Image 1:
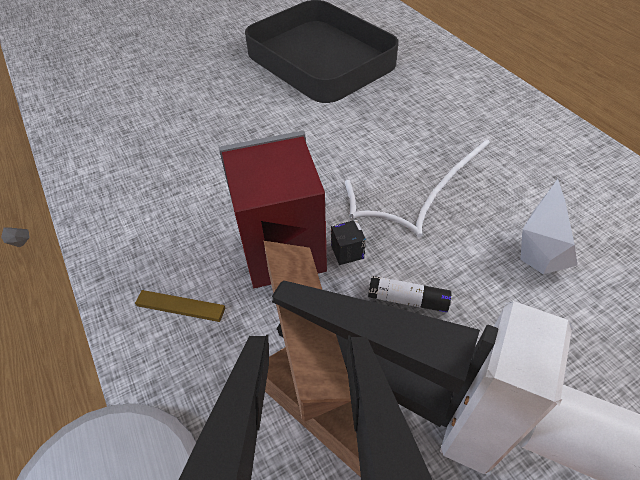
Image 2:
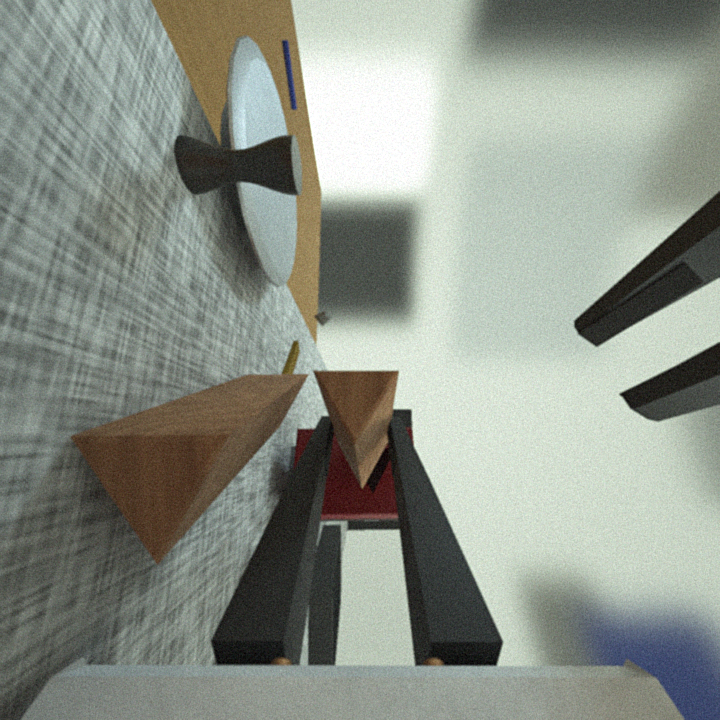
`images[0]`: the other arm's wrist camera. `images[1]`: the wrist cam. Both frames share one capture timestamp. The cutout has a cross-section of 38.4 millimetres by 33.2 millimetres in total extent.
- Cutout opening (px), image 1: [279, 235]
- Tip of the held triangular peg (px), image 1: [280, 252]
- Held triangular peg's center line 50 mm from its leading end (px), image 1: [295, 311]
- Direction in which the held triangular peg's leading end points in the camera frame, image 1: [-0.24, -0.77, 0.59]
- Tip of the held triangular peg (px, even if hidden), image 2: [362, 457]
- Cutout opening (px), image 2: [372, 462]
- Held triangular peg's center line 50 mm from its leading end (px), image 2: [360, 438]
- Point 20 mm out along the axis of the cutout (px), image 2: [373, 457]
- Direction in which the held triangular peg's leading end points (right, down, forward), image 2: [0.02, 0.51, 0.86]
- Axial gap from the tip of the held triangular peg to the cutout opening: 10 mm
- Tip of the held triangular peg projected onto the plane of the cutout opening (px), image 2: [362, 460]
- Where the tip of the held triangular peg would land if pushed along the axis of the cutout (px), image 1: [277, 242]
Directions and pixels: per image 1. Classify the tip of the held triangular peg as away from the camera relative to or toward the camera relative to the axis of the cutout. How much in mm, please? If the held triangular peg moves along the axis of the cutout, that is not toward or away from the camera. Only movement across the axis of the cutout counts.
Away, 7 mm
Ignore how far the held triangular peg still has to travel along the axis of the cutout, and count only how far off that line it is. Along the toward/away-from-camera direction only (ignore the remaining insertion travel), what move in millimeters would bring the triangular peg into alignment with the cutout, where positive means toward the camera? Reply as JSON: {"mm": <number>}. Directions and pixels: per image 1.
{"mm": 7}
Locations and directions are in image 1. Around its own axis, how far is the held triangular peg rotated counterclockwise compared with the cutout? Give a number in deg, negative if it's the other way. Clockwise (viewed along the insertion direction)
-1
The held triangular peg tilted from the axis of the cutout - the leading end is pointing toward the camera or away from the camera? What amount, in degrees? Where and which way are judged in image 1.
Toward, 2°
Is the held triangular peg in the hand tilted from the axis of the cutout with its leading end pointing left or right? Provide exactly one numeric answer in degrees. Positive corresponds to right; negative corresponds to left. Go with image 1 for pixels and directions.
1
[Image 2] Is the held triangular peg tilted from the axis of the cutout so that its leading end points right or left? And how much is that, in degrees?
Right, 2°
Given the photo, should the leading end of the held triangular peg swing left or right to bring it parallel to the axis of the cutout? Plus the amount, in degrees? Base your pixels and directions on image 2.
Left, 2°
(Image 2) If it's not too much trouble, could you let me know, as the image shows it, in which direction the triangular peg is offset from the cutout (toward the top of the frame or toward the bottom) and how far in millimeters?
Toward the top of the frame, 2 mm
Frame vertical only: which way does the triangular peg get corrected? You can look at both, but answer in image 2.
Toward the bottom
